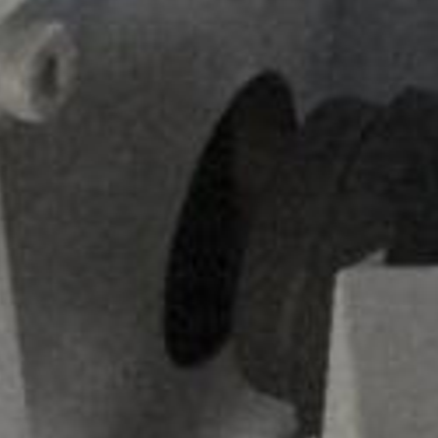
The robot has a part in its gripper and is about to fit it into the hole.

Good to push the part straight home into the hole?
Yes. It's lined up and straight, so guide it straight in.
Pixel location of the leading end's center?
[294, 241]
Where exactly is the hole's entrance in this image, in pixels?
[234, 223]
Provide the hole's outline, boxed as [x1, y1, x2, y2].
[165, 75, 295, 368]
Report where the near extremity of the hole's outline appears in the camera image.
[182, 207]
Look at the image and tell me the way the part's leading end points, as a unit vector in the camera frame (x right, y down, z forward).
[-0.90, -0.29, 0.33]
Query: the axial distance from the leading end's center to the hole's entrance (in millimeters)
6.7 mm
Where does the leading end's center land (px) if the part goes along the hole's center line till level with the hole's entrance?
[234, 223]
